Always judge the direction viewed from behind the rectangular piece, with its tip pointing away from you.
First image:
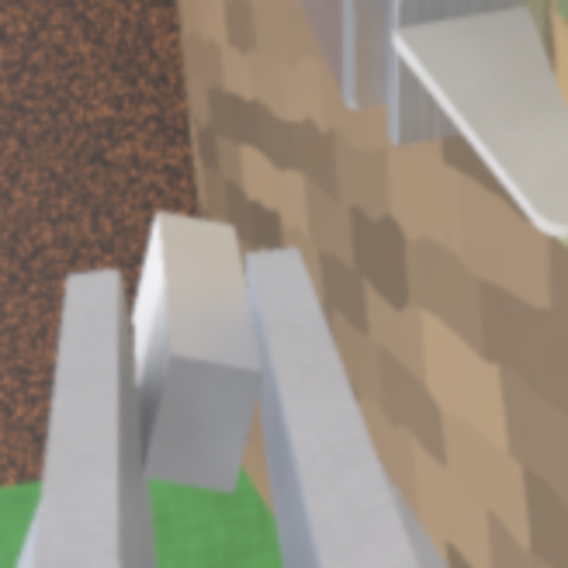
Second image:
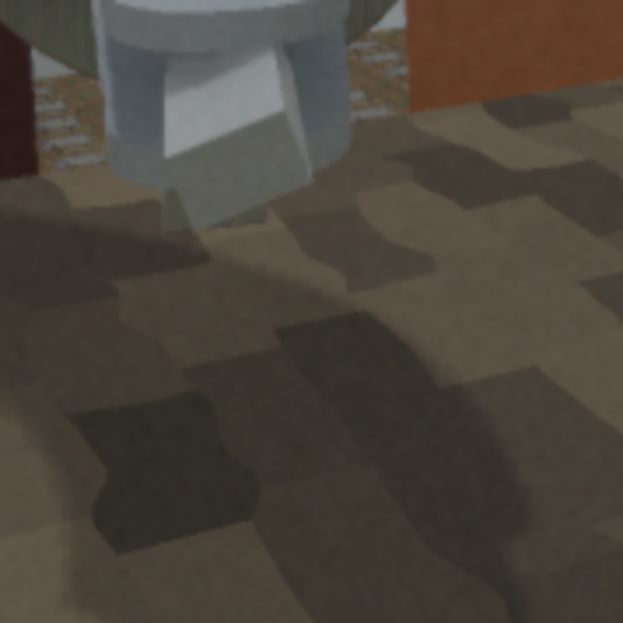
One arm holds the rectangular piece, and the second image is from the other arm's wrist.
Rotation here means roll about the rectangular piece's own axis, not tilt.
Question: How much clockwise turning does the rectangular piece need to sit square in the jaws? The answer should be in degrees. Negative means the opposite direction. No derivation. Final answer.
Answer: -19
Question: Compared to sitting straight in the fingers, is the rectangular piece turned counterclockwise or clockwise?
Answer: clockwise
